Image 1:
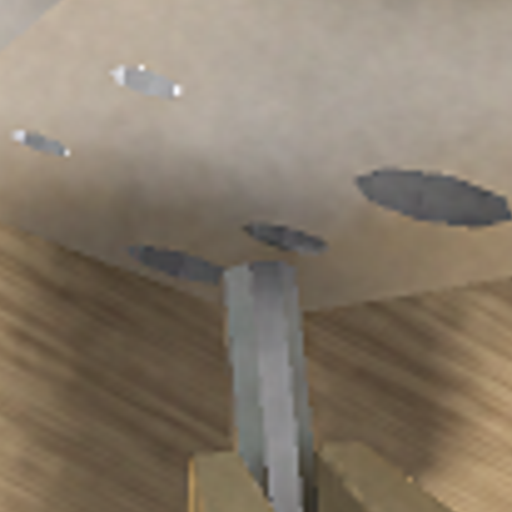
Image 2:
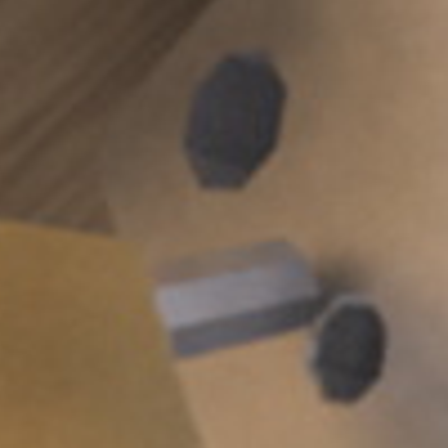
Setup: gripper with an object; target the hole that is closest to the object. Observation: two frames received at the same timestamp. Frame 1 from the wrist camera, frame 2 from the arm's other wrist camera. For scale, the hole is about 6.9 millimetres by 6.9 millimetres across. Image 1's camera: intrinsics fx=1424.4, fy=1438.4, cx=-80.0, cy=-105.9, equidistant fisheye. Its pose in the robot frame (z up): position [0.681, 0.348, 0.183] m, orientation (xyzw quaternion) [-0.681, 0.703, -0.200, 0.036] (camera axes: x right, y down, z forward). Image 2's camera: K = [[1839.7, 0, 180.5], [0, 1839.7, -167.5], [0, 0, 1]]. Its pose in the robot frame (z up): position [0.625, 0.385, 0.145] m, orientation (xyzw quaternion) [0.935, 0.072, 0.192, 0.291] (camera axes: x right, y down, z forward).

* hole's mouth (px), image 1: [286, 239]
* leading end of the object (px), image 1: [256, 273]
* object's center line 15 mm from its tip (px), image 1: [271, 434]
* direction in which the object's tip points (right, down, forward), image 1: [0.00, -0.83, 0.55]
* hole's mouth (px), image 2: [346, 350]
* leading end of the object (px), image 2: [285, 285]
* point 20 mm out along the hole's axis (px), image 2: [136, 291]
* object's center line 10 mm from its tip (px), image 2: [179, 309]
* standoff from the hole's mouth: 2.3 mm
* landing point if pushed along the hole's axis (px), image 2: [307, 292]
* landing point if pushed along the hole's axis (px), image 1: [263, 249]
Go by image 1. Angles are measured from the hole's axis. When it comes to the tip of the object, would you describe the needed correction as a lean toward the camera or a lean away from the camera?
Toward
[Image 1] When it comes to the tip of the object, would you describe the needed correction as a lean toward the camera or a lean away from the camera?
Toward
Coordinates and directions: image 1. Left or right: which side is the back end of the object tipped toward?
Right
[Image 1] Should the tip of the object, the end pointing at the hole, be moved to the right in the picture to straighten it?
Yes
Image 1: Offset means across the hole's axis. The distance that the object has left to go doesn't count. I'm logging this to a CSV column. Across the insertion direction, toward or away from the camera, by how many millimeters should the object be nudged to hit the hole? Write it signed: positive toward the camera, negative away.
5.9
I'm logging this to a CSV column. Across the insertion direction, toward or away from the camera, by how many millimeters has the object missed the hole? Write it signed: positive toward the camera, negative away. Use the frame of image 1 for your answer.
-5.9
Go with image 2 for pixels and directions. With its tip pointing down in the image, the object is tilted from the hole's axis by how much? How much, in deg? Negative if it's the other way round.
-21
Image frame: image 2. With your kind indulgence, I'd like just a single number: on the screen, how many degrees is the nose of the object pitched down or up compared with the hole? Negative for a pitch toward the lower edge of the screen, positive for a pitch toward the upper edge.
+21°
